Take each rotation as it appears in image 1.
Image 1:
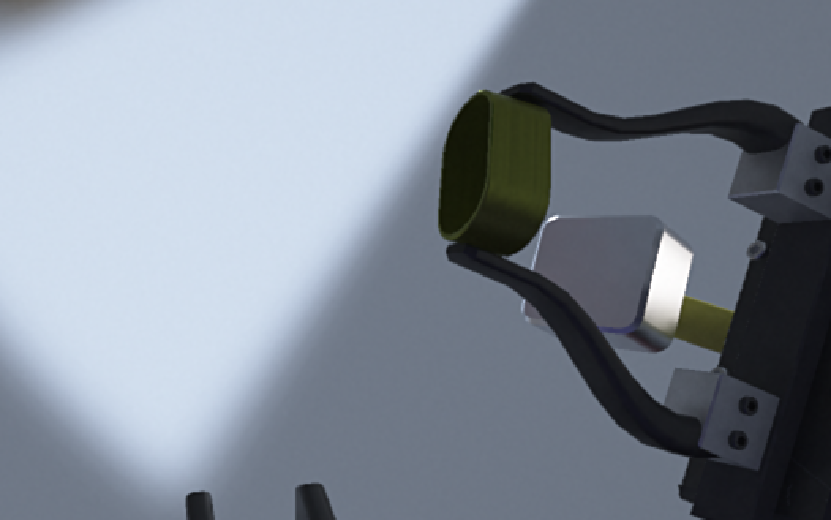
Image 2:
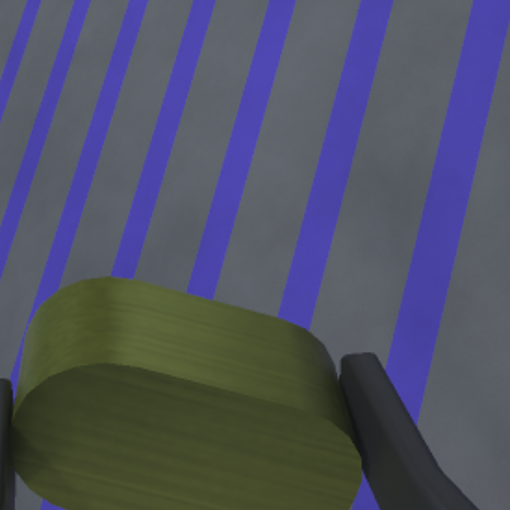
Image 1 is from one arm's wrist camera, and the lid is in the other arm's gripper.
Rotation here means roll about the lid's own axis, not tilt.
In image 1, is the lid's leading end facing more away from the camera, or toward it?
toward
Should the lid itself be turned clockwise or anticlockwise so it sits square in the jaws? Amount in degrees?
clockwise, 19°
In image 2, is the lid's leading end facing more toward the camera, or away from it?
away
